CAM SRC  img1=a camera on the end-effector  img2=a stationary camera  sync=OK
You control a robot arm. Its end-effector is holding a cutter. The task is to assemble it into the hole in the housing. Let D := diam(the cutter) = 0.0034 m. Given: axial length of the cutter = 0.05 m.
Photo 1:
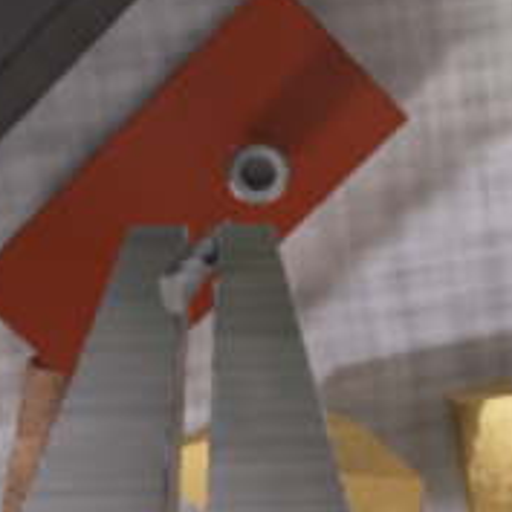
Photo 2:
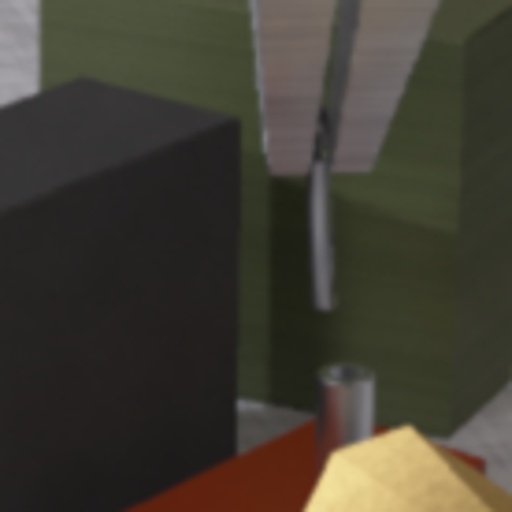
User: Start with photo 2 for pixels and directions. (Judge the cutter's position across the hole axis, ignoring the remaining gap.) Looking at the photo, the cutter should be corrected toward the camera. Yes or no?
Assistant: No
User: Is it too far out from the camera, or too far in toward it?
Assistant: Too far in toward the camera, 6.2 mm.
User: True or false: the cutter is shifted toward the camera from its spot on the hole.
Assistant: True
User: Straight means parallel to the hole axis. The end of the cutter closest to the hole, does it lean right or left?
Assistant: It leans right.
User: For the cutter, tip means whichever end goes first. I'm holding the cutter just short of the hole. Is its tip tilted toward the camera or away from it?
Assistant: Toward the camera.
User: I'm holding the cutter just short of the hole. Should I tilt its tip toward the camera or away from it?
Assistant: Away from the camera.
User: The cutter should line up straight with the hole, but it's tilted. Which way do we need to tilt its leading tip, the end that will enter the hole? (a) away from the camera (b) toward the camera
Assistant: a
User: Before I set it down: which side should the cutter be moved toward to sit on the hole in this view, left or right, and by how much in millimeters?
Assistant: Right, 3.4 millimeters
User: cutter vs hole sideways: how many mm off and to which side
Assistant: 3.4 mm, left
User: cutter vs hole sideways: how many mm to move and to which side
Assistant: 3.4 mm, right
